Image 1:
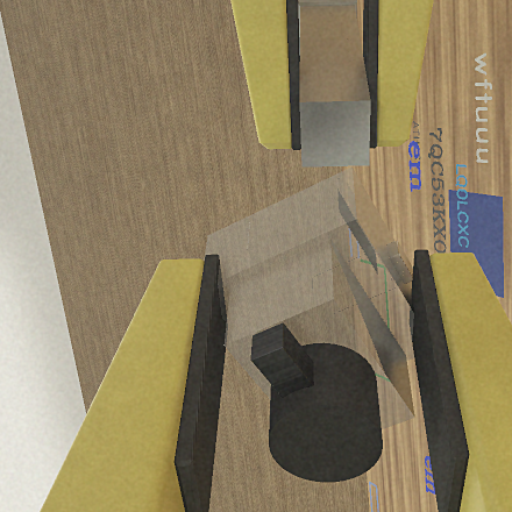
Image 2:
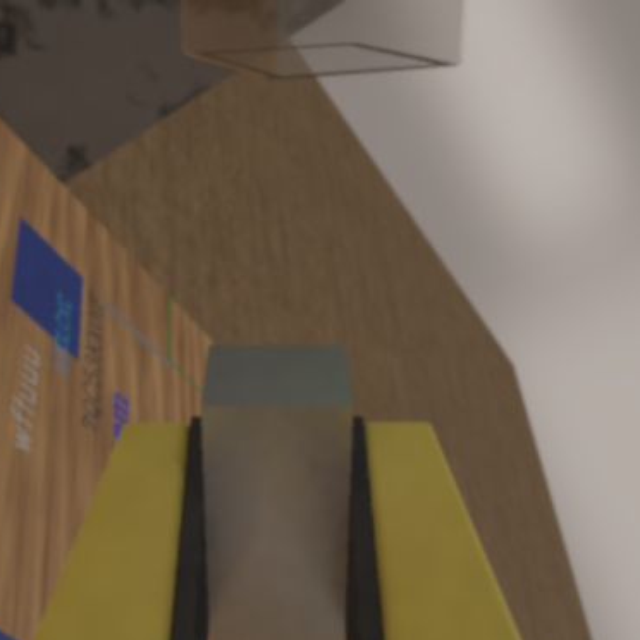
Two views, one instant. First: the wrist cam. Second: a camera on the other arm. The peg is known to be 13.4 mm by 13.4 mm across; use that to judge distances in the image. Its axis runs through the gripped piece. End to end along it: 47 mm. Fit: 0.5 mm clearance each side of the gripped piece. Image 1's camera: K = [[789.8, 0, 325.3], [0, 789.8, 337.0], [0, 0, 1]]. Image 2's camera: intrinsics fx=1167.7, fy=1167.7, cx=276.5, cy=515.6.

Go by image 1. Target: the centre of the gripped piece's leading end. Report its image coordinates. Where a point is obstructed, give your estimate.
(319, 237)

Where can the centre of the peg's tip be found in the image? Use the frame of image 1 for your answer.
(335, 134)

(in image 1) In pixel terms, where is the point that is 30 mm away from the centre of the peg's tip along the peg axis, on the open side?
(341, 213)

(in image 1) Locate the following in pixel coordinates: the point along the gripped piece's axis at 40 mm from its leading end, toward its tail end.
(324, 407)

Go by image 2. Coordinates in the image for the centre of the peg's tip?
(276, 373)

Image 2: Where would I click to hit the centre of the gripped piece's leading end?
(318, 59)

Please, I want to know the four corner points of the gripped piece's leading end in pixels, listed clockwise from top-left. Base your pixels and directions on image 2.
(178, 53), (355, 41), (469, 65), (272, 80)

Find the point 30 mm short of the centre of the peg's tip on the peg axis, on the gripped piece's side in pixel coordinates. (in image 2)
(276, 29)

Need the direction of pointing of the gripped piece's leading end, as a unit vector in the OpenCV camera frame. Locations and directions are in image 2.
[0.00, 0.88, 0.48]

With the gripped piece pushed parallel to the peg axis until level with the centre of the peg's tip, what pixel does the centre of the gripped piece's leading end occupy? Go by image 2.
(313, 344)

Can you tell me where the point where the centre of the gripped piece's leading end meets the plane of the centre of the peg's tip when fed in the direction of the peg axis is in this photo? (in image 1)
(317, 167)

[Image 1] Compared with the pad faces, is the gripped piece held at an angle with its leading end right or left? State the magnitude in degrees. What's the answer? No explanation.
0°

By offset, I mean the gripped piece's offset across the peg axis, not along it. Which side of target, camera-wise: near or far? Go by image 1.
Far.

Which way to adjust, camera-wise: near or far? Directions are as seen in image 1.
Near.

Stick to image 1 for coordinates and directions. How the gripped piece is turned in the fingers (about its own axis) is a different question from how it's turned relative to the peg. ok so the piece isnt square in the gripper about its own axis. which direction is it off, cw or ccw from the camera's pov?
ccw

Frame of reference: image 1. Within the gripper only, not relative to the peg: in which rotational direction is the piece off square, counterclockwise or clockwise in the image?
Counterclockwise

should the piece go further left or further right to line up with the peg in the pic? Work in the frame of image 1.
further right

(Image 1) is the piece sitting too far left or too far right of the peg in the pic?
too far left

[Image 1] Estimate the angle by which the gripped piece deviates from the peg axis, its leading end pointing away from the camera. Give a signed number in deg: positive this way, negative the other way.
-3

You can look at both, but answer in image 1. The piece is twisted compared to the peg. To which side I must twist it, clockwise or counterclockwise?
Clockwise

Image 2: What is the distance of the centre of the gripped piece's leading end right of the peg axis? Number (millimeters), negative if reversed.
+3.5

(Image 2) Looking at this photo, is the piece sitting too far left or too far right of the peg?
It's sitting too far right.

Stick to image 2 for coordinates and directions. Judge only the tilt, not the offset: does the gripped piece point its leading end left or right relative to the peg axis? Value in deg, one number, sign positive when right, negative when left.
0
